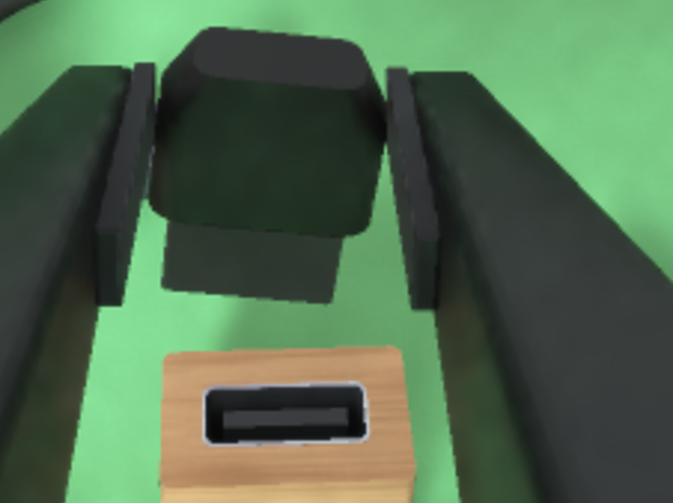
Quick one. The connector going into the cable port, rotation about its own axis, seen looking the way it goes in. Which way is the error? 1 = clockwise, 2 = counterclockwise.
1
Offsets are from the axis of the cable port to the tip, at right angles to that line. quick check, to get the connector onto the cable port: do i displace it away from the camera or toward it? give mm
away from the camera, 0.7 mm
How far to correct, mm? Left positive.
-4.9 mm
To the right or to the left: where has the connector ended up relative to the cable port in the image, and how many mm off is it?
To the left, 4.9 mm
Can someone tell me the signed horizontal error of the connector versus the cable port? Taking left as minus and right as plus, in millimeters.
-4.9 mm
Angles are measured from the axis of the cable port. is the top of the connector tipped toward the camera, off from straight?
no
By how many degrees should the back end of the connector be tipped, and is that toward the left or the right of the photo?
6.0°, toward the left.
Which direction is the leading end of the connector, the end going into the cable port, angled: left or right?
left
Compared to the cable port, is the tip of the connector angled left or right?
Left.
